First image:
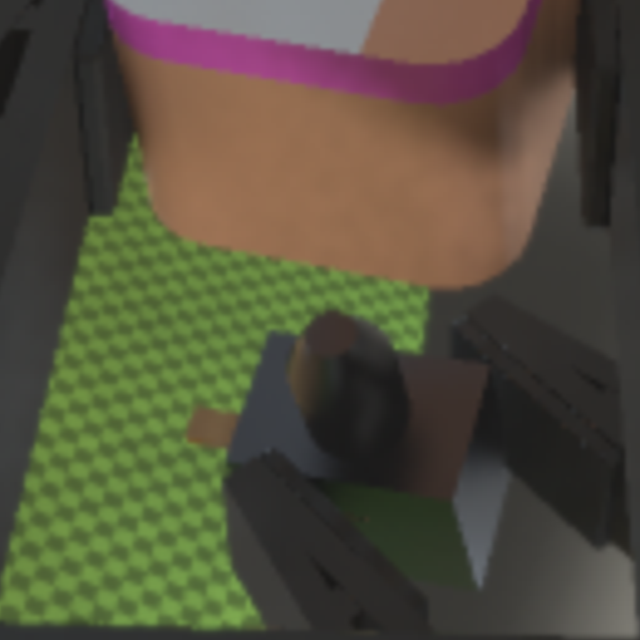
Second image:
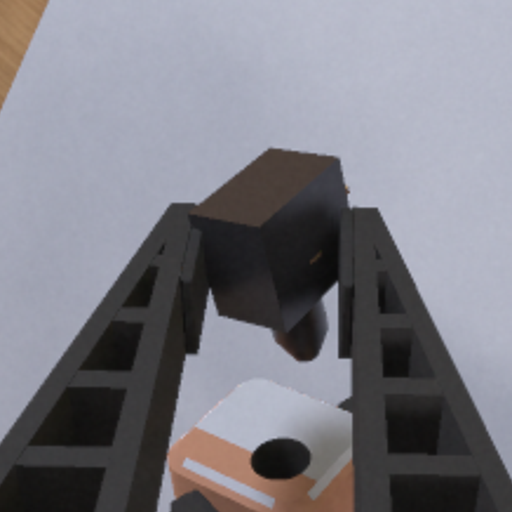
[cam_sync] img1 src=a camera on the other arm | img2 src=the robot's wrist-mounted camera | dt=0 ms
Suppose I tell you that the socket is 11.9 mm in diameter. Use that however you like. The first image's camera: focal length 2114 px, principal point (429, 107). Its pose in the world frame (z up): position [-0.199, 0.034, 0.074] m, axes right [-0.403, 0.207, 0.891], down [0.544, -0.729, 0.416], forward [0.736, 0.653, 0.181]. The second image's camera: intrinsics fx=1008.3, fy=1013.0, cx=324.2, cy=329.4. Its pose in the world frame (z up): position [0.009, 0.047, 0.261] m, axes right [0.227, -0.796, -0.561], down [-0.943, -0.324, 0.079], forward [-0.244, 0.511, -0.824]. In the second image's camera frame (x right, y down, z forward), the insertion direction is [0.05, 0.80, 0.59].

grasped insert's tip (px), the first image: (330, 333)
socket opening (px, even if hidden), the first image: (409, 182)
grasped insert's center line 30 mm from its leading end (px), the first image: (382, 482)
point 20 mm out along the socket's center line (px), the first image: (421, 324)
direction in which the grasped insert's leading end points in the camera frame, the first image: [-0.14, -0.60, -0.79]
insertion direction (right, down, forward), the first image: [-0.05, -0.67, -0.74]
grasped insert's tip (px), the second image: (306, 353)
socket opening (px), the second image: (280, 458)
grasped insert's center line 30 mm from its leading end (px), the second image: (271, 213)
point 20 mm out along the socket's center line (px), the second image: (271, 378)
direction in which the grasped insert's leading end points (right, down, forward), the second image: [0.18, 0.80, 0.58]
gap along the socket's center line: 21 mm
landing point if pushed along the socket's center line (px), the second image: (313, 438)
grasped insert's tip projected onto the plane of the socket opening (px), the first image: (310, 184)
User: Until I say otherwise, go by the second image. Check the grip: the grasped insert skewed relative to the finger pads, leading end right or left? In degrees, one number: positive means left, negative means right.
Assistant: -12
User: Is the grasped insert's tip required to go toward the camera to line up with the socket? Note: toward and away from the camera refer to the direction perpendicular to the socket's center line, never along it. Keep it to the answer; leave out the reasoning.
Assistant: yes
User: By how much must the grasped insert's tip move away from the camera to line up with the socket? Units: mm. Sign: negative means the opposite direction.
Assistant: -5
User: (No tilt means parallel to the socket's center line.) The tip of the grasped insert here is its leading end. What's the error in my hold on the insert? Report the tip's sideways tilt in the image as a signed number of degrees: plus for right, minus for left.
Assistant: 7°
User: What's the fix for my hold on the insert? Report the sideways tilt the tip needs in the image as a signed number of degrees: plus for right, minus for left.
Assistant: -7°
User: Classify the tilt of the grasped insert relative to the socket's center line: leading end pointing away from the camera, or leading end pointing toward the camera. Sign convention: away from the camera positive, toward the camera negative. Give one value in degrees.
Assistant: -1
